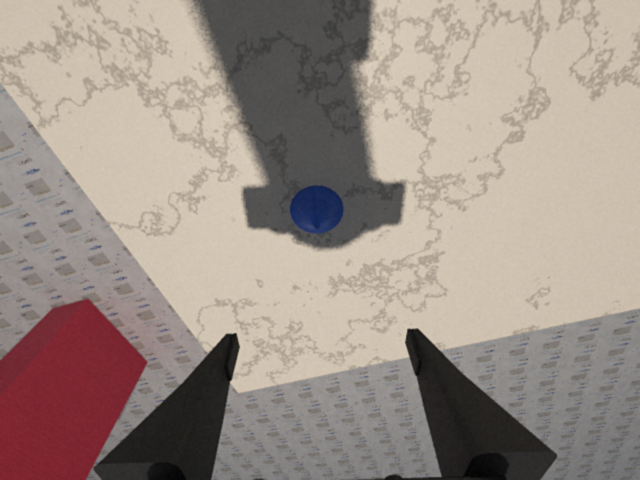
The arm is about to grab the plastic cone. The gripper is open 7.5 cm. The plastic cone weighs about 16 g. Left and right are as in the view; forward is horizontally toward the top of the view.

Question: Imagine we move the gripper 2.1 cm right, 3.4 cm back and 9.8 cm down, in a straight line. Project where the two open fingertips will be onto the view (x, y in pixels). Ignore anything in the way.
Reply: (297, 268) and (395, 265)

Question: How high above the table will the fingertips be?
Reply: 5.0 cm

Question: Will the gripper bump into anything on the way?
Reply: No
